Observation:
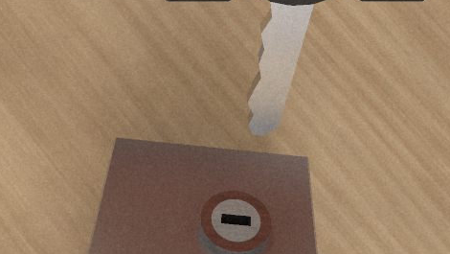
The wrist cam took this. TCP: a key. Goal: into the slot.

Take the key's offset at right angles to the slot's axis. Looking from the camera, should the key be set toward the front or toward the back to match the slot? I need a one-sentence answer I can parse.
It should be set toward the back.
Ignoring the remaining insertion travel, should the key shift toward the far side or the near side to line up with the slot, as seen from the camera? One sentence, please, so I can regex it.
It should shift toward the far side.
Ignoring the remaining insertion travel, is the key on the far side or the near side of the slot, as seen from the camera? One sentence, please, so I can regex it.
It is on the near side.
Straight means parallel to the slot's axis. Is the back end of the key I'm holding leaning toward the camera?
Yes.
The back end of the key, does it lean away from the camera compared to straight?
No
